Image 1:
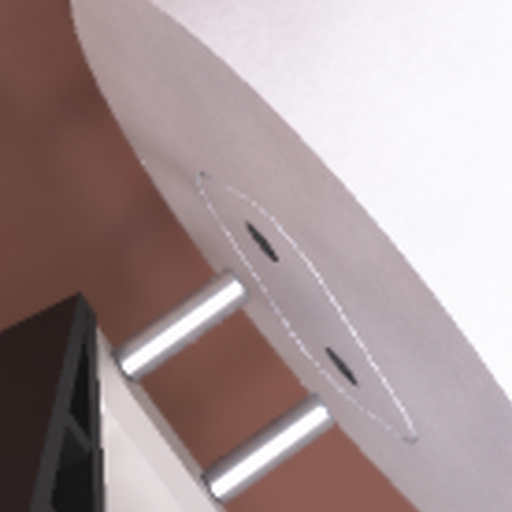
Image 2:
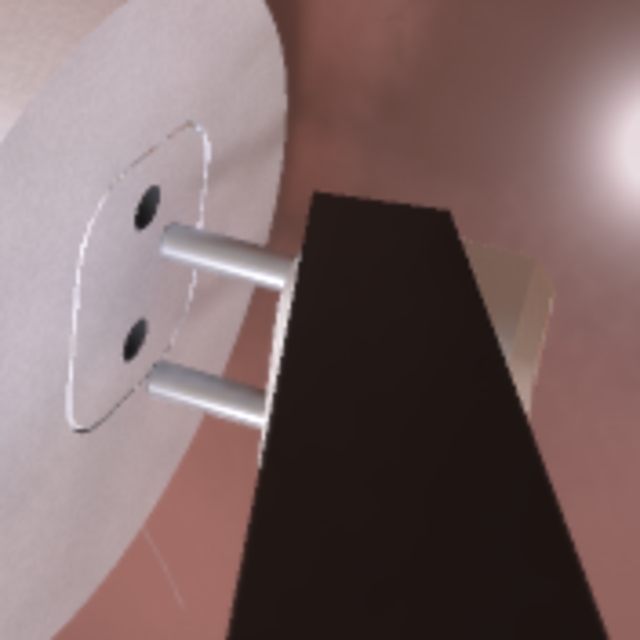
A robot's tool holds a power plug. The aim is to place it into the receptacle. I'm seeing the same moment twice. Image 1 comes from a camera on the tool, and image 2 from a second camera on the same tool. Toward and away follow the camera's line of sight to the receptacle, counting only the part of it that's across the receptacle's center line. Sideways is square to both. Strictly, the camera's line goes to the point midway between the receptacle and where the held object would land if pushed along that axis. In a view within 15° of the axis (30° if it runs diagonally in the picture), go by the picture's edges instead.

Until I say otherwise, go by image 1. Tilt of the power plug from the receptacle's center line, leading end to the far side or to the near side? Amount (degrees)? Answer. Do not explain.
near side, 7.8 deg
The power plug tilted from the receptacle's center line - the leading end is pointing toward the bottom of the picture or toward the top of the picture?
down
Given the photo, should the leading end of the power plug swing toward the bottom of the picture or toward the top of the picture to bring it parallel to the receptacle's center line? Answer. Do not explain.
up
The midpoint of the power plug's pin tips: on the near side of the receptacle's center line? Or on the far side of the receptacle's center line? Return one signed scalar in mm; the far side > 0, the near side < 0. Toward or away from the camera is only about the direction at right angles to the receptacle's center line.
-4
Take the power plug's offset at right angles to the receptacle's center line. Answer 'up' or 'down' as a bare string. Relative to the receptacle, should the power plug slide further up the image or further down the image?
up
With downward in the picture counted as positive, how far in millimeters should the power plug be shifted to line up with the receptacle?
-2 mm
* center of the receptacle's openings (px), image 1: (302, 305)
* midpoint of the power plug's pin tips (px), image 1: (284, 344)
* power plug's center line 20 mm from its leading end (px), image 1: (137, 451)
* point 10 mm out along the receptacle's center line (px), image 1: (234, 360)
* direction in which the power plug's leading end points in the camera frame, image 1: [0.82, -0.57, 0.05]
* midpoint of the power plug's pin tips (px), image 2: (158, 309)
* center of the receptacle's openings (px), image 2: (141, 275)
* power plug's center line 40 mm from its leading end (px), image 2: (495, 404)
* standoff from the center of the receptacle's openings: 5 mm
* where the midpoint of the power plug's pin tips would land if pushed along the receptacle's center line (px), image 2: (121, 294)
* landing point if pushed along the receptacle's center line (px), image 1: (319, 316)
